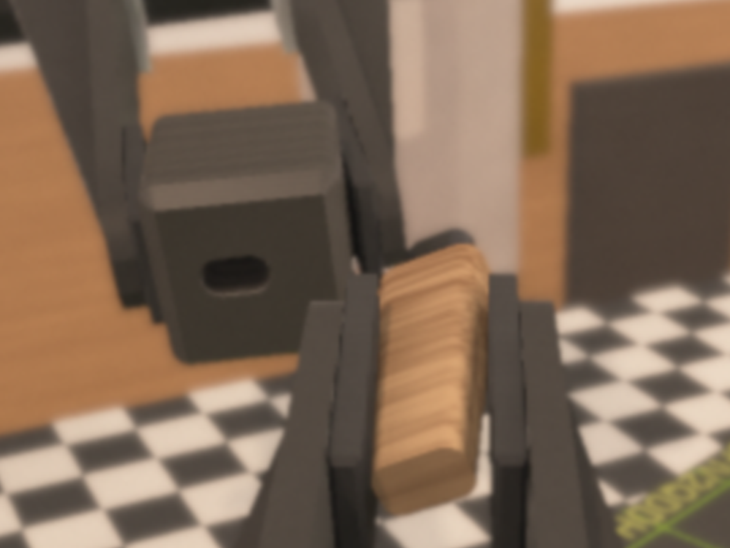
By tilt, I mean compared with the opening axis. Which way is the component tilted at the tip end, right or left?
Right

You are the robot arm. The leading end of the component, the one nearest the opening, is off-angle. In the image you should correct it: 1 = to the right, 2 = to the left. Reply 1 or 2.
2

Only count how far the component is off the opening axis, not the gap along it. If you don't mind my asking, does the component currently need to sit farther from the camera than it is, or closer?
farther

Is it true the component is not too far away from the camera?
Yes

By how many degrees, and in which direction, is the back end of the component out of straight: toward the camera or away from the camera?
2°, toward the camera

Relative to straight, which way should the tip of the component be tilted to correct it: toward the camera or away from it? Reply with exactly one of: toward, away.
toward

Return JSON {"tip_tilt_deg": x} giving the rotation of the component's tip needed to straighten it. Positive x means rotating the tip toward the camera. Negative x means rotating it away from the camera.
{"tip_tilt_deg": 2}

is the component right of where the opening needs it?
yes

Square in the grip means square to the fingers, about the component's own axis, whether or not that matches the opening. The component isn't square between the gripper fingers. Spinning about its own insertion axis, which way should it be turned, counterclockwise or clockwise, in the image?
clockwise

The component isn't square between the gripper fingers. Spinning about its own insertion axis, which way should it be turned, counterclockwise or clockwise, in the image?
clockwise

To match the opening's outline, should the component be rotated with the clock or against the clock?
with

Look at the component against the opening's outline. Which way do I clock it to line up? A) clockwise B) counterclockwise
A

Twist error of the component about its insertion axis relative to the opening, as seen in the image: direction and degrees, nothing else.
counterclockwise 19°
